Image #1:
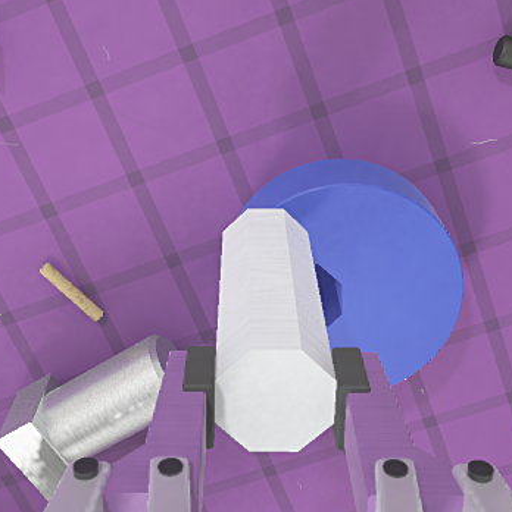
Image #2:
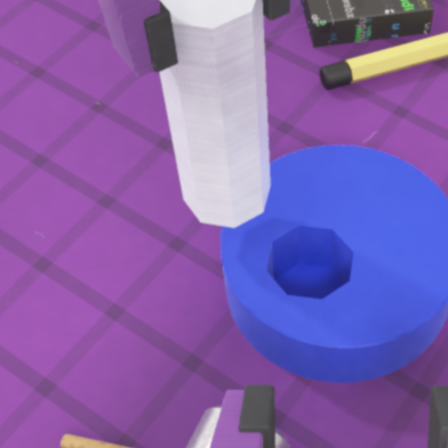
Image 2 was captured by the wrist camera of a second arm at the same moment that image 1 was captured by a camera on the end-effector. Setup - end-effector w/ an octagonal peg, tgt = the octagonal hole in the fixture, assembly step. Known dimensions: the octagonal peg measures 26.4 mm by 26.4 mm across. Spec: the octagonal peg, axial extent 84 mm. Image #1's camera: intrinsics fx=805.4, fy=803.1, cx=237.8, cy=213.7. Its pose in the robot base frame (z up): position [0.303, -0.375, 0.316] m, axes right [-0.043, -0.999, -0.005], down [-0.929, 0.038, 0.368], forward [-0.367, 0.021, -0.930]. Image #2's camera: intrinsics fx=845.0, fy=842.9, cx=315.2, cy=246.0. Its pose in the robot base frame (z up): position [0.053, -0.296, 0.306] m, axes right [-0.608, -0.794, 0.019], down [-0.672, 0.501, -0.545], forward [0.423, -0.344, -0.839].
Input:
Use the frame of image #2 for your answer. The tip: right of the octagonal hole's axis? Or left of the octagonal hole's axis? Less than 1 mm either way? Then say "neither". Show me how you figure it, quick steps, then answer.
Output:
Tip at (227, 192), octagonal hole at (310, 261)
Gap along the axis ≈ 17.7 mm
Pushed straight in, it lands at (230, 223)
Its miss has a component of 77.6 px left
Scale that way ≈ 2.94 px/mm
Offset = 77.6 / 2.94 = 26.4 mm
=> Left

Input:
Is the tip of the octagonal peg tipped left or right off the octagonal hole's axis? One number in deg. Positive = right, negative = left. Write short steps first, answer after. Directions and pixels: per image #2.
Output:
Tip at (227, 192)
50 mm back along its center line: (215, 85)
If it were straight, that would be at (215, 85)
The difference has a component of 0.0 px left
At about 3.62 px/mm, that's 0.0 / 3.62 = 0.0 mm
Its rear end leans asin(0.0 / 50) = 0° that way
=> 0

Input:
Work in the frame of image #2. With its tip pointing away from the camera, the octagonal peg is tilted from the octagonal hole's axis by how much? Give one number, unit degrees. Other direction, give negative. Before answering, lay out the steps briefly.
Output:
Tip at (227, 192)
50 mm back along its center line: (215, 85)
If it were straight, that would be at (215, 85)
The difference has a component of 0.0 px toward the camera
At about 2.63 px/mm, that's 0.0 / 2.63 = 0.0 mm
Its rear end leans asin(0.0 / 50) = 0° that way
=> 0

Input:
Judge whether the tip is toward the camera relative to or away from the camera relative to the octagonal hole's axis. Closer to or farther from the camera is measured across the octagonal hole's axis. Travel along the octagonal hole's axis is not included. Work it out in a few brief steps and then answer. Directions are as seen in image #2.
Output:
Image #2: tip at (227, 192), octagonal hole at (310, 261)
Image #1: tip at (265, 247), octagonal hole at (302, 301)
Let g be the gap along the axis, d the offset away from image #2's camera, and s the offset to the right in image #2
s ≈ -26.4 mm
In image #2 it looks 21.9 mm out along the axis: 0.53 g + 0.84 d + 0.07 s = 21.9
In image #1 it looks -18.2 mm out along the axis: 0.47 g - 0.68 d + 0.57 s = -18.2
Solving: g = 17.9 mm, d = 17.0 mm
=> Away
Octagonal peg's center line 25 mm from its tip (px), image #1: (267, 283)
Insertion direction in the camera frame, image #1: [0.01, -0.37, 0.93]
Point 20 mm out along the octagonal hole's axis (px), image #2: (311, 227)
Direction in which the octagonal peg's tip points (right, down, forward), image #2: [-0.02, 0.54, 0.84]
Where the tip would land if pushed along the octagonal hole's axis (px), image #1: (263, 226)
